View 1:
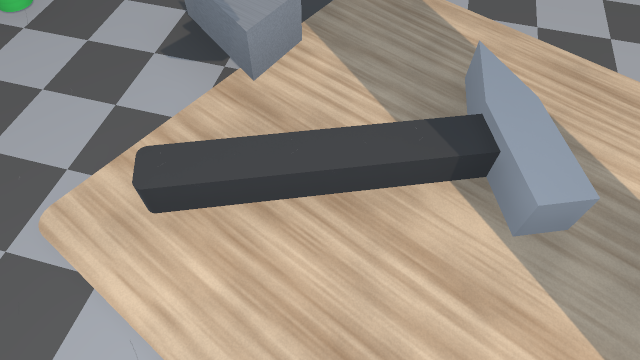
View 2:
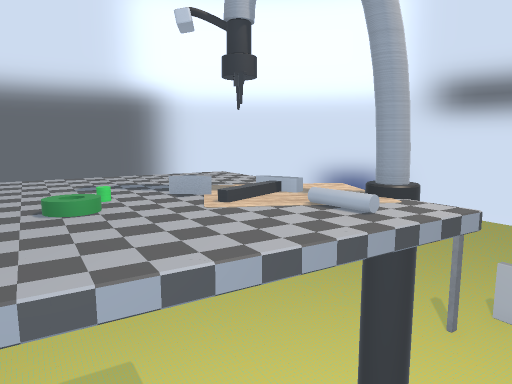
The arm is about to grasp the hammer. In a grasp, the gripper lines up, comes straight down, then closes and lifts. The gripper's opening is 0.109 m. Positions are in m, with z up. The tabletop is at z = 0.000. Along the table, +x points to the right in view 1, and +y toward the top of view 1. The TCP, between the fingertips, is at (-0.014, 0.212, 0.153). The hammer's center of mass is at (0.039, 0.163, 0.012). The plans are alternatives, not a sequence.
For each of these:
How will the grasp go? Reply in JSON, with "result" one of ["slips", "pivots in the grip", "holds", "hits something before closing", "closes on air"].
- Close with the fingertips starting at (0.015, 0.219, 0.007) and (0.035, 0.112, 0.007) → {"result": "holds"}
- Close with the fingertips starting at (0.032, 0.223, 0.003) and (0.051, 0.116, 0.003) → {"result": "holds"}
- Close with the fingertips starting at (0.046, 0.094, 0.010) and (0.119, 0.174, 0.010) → {"result": "closes on air"}
